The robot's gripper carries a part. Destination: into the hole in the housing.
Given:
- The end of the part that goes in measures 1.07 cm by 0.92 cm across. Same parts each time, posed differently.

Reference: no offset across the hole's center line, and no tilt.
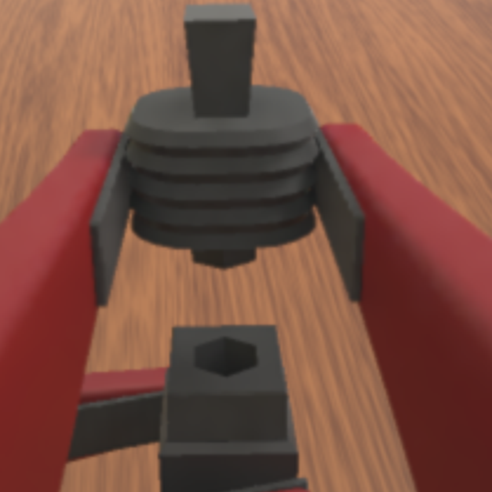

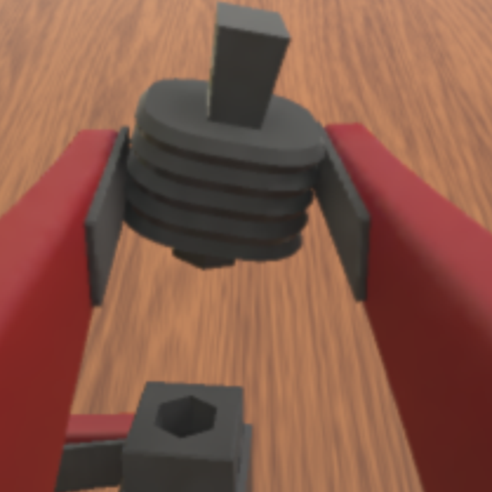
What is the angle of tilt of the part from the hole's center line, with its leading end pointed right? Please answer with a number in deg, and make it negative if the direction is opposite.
-12

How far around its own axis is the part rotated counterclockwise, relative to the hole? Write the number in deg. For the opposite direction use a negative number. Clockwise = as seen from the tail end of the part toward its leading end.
7

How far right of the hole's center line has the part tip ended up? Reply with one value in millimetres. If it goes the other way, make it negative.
4

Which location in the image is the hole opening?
x=185, y=416

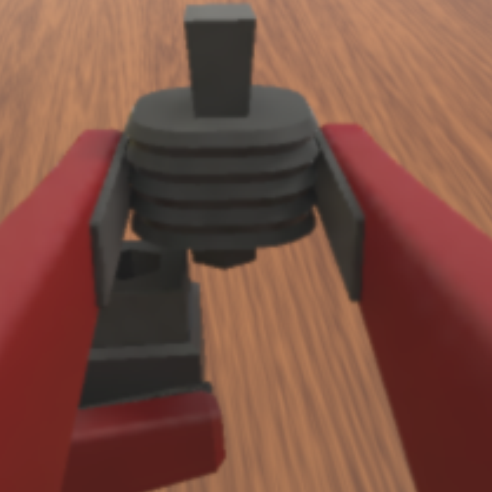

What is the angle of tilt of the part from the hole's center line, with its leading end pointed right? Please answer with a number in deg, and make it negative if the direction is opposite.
-2

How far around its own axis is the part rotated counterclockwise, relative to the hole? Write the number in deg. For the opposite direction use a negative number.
0

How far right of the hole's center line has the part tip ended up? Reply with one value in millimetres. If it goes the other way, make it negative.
14

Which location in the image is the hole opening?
x=127, y=263

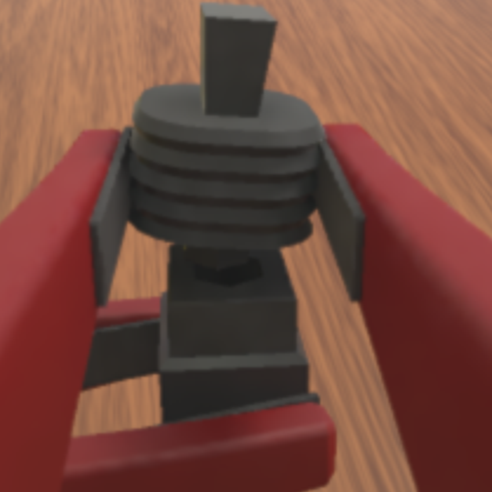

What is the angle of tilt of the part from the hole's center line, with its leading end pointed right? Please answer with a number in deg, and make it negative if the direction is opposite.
-6

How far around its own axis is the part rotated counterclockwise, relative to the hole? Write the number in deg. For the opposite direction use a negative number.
0

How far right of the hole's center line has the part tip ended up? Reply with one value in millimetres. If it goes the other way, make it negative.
-2

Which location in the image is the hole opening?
x=227, y=268

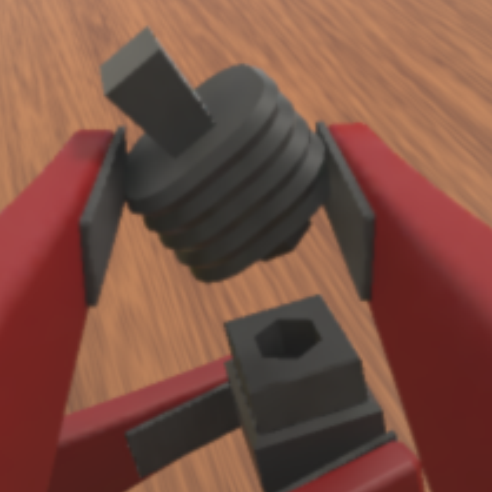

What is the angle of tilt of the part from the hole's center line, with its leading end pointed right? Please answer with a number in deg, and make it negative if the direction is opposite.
26

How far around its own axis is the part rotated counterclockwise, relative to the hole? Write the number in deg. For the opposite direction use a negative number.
0

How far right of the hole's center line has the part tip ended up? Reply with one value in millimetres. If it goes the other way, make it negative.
3

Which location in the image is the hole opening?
x=287, y=338

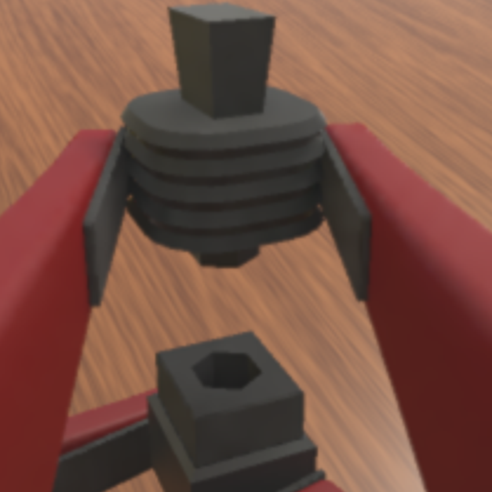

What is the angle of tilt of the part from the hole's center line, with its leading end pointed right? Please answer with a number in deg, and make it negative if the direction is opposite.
0

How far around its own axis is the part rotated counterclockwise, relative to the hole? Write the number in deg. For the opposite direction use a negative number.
0

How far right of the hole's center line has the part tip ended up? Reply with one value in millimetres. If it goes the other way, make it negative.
0

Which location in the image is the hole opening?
x=226, y=369

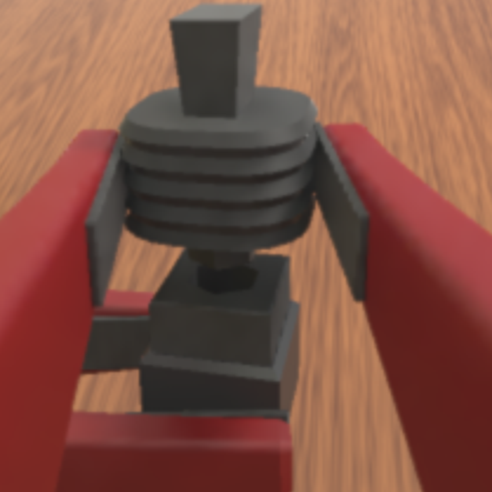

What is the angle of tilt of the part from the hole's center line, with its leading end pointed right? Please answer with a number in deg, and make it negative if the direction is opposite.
0

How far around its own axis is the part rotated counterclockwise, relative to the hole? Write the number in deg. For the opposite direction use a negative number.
0

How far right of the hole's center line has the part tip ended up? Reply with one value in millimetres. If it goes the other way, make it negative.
0

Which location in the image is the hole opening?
x=223, y=276

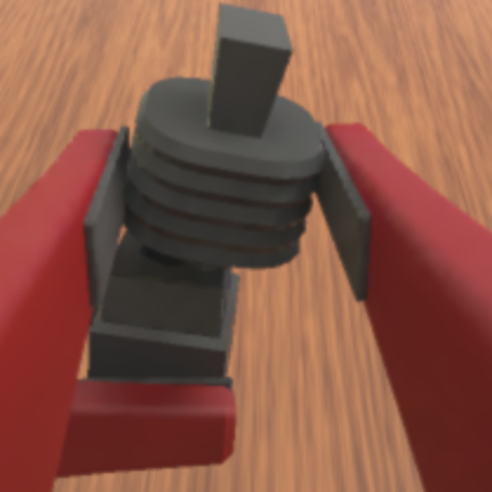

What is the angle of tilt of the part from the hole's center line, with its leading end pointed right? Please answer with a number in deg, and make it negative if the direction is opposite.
-7

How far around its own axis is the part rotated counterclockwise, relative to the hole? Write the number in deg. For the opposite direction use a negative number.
7

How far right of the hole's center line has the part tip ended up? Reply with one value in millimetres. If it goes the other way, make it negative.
4

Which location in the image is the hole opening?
x=173, y=249
